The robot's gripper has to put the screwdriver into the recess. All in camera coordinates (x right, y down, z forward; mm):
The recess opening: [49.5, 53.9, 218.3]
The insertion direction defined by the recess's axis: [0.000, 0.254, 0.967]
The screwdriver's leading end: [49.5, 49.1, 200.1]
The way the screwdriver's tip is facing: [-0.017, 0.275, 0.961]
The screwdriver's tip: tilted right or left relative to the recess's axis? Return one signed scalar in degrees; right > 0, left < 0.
-1

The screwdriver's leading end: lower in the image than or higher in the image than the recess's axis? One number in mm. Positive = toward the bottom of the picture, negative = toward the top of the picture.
0

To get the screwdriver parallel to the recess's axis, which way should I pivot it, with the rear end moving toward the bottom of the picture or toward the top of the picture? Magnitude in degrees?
1° down
